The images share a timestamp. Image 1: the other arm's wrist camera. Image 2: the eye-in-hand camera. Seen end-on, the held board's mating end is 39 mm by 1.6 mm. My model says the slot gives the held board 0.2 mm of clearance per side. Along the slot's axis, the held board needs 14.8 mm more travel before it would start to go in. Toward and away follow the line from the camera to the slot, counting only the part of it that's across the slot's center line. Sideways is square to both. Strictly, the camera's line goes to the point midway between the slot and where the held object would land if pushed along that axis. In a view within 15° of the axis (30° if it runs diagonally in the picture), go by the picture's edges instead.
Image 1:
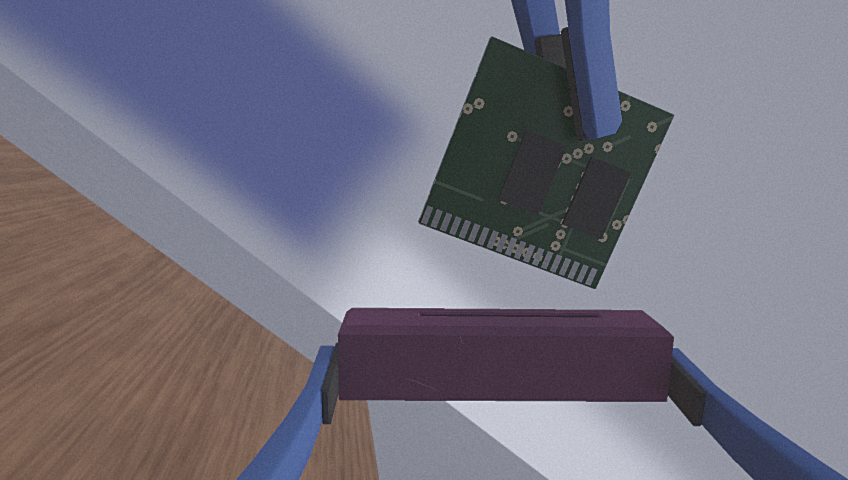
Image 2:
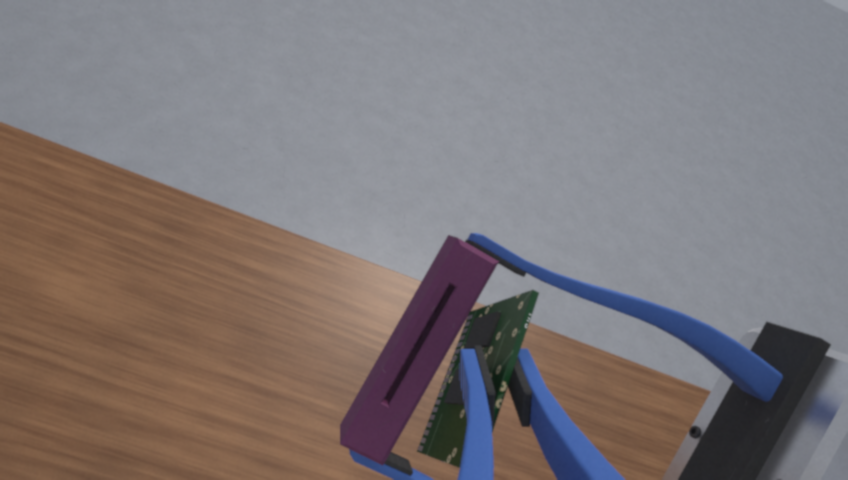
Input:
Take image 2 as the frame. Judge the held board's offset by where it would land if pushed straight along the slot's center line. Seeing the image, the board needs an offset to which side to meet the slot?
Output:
The left
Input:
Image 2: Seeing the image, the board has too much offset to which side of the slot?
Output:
The right
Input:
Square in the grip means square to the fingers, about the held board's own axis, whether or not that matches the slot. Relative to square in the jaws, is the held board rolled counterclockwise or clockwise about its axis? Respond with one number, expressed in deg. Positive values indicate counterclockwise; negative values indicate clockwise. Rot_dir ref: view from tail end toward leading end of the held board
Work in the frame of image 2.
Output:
-23
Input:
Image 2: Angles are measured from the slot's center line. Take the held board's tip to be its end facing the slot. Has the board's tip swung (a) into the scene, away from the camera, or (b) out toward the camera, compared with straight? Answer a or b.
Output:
a
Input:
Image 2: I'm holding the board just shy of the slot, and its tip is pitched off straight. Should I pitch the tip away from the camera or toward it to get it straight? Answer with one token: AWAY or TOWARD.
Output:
TOWARD
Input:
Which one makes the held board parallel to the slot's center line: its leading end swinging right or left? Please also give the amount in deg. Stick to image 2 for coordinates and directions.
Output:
17 deg right
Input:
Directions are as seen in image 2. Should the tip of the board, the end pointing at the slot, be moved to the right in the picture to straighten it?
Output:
Yes
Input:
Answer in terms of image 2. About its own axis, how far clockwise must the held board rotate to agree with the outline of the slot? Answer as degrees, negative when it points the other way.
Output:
+3
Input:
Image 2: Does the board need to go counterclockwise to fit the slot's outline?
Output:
No
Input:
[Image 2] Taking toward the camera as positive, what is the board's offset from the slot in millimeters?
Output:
-8 mm
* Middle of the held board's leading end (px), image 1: (508, 256)
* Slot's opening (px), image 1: (509, 314)
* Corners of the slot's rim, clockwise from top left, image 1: (419, 312), (597, 313), (600, 316), (419, 315)
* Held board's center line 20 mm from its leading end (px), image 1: (547, 163)
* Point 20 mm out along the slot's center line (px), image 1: (513, 224)
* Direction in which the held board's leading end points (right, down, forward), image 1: [-0.36, 0.92, 0.16]
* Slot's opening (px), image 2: (419, 344)
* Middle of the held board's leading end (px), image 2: (446, 379)
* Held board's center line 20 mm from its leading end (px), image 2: (475, 378)
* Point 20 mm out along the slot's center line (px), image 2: (429, 364)
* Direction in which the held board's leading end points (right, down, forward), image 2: [-0.29, 0.25, 0.92]
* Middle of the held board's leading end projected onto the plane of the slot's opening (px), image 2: (437, 363)
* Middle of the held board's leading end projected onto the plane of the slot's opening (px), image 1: (504, 326)
